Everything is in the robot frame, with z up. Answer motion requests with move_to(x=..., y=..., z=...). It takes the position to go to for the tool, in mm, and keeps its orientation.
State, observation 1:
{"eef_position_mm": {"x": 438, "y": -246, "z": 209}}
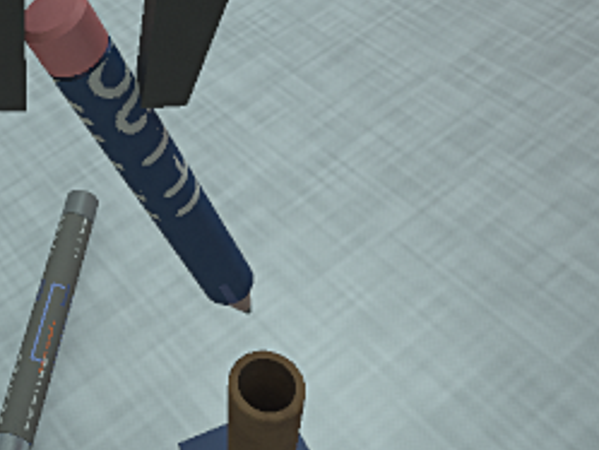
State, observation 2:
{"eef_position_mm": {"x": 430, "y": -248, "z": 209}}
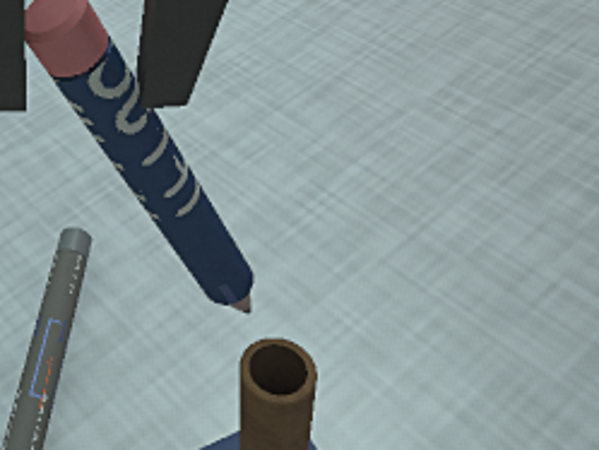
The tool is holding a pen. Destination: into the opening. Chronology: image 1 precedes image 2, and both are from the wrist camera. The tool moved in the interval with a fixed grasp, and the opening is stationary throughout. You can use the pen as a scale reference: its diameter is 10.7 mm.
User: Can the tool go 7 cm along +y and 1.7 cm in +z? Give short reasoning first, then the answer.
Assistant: Now at {"x": 430, "y": -248, "z": 209}
Move by {"x": 0, "y": 70, "z": 17}
x: 430 + 0 = 430
y: -248 + 70 = -178
z: 209 + 17 = 226
Final answer: move_to(x=430, y=-178, z=226)
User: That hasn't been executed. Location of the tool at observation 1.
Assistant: {"x": 438, "y": -246, "z": 209}
